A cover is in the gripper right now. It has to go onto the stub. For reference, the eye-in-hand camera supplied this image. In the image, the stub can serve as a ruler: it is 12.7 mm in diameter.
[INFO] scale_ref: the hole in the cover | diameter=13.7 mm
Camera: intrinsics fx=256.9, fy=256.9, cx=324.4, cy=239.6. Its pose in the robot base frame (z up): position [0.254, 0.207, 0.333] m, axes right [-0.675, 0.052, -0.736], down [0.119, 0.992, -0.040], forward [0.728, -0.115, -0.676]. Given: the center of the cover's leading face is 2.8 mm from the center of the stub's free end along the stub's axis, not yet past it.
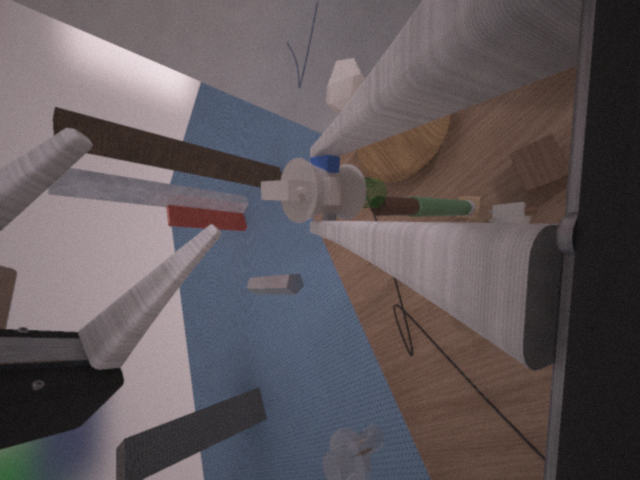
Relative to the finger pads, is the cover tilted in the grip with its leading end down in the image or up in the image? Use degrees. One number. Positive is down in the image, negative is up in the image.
-3

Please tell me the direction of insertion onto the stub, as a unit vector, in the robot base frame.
[-0.03, -0.11, -0.99]

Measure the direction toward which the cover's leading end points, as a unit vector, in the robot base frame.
[-0.04, -0.14, -0.99]

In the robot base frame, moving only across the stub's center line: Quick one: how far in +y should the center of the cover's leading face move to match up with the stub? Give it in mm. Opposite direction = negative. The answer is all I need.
7.7

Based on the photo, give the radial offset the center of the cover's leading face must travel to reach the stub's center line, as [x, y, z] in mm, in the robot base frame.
[0.9, 7.7, -0.9]

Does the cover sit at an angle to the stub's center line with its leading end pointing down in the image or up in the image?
Up

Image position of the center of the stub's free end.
[378, 205]

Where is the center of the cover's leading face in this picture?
[374, 193]

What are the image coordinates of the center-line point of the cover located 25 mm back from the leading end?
[347, 192]

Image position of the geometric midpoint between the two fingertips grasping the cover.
[317, 191]

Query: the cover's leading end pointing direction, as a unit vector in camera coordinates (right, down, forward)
[0.75, -0.10, 0.66]

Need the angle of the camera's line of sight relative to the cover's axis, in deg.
37

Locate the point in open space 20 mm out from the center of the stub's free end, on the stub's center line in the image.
[357, 205]
